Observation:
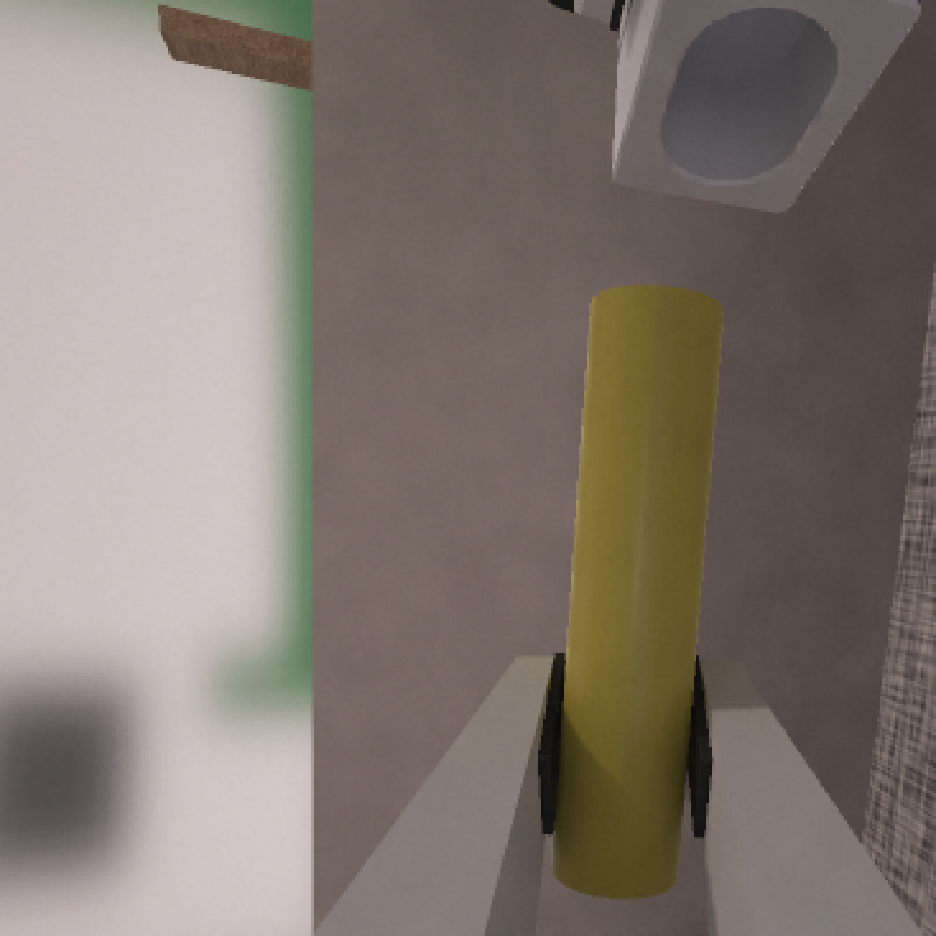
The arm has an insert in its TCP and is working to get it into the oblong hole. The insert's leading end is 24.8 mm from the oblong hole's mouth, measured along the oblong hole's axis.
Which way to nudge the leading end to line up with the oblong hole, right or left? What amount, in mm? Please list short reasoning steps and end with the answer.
Leading end at (656, 323), oblong hole at (742, 110)
Gap along the axis ≈ 24.8 mm
Pushed straight in, it lands at (666, 100)
Its miss has a component of 77.3 px left
Scale that way ≈ 9.33 px/mm
Offset = 77.3 / 9.33 = 8.3 mm
=> 8.3 mm right
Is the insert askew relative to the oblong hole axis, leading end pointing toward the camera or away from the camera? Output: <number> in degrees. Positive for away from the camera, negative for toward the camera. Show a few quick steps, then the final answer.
If it were straight, the insert would be seen about 64° from end-on
It's seen about 72° from end-on
Its tail end leans 72 - 64 = 8° away from the camera, so its leading end points toward the camera
=> -8
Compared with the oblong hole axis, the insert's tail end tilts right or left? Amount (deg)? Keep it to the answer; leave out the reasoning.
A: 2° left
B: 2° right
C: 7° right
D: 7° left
A
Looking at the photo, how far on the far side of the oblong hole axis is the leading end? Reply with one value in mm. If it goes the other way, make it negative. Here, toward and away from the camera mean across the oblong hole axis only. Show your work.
Leading end at (656, 323), oblong hole at (742, 110)
Gap along the axis ≈ 24.8 mm
Pushed straight in, it lands at (666, 100)
Its miss has a component of 11.5 px toward the camera
Scale that way ≈ 7.15 px/mm
Offset = 11.5 / 7.15 = 1.6 mm
=> -1.6
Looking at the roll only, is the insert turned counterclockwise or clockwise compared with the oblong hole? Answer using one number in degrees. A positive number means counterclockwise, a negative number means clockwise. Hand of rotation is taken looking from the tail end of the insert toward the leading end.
11
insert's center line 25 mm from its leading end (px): (637, 562)
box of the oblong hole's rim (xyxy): [660, 12, 837, 183]
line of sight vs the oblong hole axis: 51°
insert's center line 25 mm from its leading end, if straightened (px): (645, 560)
